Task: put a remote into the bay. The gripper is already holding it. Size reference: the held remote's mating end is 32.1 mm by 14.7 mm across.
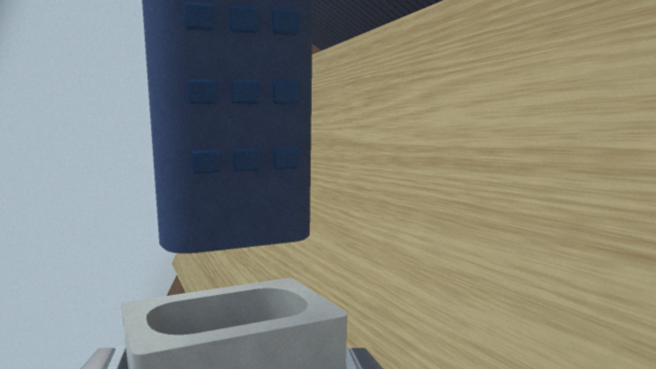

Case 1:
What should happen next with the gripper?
Shift the remote 2.3 mm left and 3.5 mm farther from the camera. Then guide it straight in.
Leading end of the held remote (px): [236, 240]
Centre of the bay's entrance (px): [228, 308]
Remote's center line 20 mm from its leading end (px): [233, 143]
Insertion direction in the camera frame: [0.04, 0.97, 0.23]
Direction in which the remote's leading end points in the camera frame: [0.03, 0.97, 0.23]
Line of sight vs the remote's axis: 77°
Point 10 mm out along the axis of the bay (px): [226, 266]
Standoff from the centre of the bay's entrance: 16.7 mm
